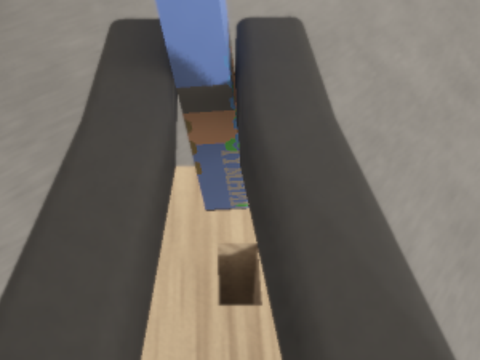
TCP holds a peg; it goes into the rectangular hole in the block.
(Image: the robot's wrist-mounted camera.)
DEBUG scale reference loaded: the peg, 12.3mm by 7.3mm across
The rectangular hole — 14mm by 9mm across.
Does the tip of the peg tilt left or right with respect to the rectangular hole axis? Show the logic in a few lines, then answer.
Tip at (225, 177)
30 mm back along its center line: (207, 74)
If it were straight, that would be at (227, 57)
The difference has a component of 19.0 px left
At about 6.88 px/mm, that's 19.0 / 6.88 = 2.8 mm
Its rear end leans asin(2.8 / 30) = 5° that way, so its tip points right
Final answer: right

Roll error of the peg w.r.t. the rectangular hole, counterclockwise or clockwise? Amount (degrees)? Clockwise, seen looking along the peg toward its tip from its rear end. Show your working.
Across its tip, its midline runs from (205, 178) to (246, 176)
Matched to the rectangular hole, that would run from (205, 178) to (246, 176)
So it's rolled about 0°
Final answer: 0 deg

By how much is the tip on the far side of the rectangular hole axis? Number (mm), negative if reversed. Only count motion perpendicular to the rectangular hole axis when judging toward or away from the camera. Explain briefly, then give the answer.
Tip at (225, 177), rectangular hole at (238, 273)
Gap along the axis ≈ 39.3 mm
Pushed straight in, it lands at (224, 285)
Its miss has a component of 13.5 px toward the camera
Scale that way ≈ 4.5 px/mm
Offset = 13.5 / 4.5 = 3.0 mm
Final answer: -3.0

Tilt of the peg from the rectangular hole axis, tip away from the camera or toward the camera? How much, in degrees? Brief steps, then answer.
Tip at (225, 177)
30 mm back along its center line: (207, 74)
If it were straight, that would be at (227, 57)
The difference has a component of 16.0 px toward the camera
At about 5.0 px/mm, that's 16.0 / 5.0 = 3.2 mm
Its rear end leans asin(3.2 / 30) = 6° that way, so its tip points away from the camera
Final answer: 6 deg away

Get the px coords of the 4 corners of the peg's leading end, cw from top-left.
(204, 147), (244, 145), (248, 209), (205, 211)

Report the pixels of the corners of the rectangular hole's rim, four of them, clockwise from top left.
(217, 243), (257, 243), (262, 305), (218, 305)

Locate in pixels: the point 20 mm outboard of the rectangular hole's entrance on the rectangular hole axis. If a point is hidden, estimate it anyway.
(240, 222)

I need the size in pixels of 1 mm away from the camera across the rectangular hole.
4.4

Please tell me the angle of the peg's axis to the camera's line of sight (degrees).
29
